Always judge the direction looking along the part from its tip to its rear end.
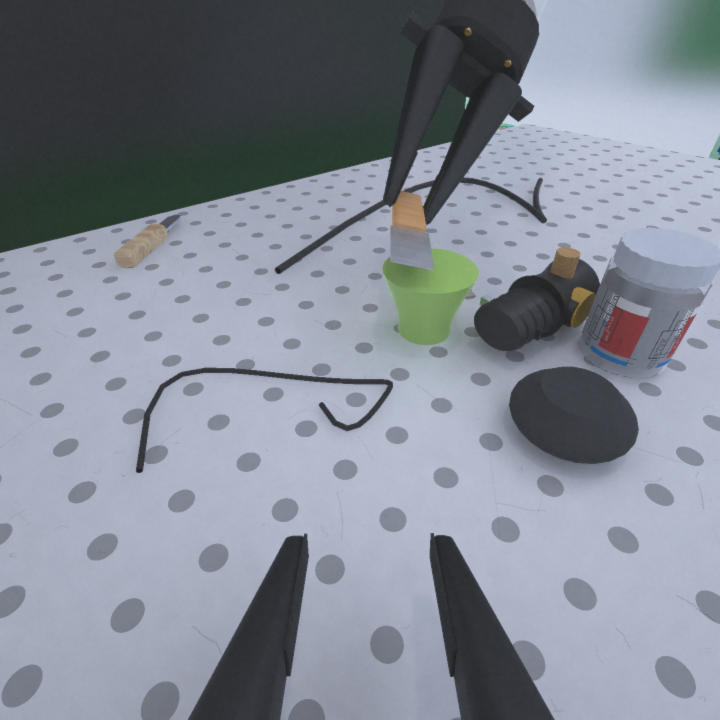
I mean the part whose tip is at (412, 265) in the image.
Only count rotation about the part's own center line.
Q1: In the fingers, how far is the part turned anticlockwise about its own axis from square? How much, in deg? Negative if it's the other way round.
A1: 19

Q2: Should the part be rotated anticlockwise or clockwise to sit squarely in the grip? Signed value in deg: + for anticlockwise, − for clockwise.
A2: -19
